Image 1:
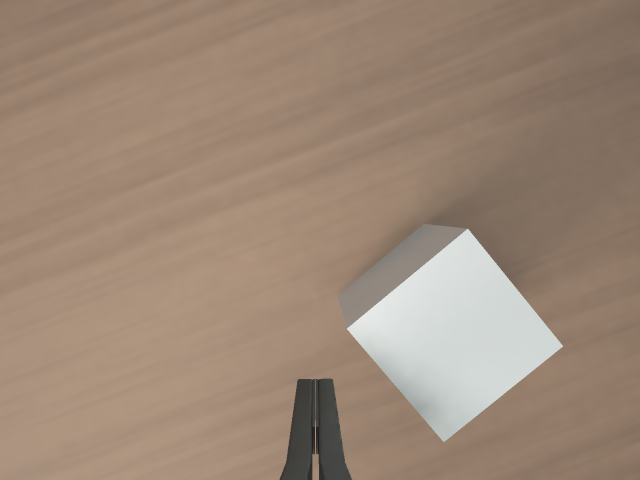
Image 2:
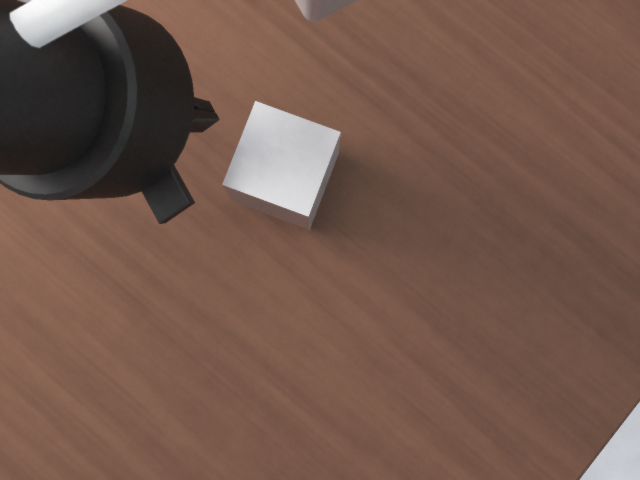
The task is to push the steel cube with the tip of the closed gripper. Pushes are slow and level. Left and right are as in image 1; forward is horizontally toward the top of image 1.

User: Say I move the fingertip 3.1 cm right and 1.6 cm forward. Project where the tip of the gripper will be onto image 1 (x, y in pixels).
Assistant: [405, 346]

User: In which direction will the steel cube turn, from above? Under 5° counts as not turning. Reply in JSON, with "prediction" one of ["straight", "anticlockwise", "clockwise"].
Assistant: {"prediction": "straight"}

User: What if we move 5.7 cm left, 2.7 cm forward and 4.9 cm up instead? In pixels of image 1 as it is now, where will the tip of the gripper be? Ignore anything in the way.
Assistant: [42, 379]
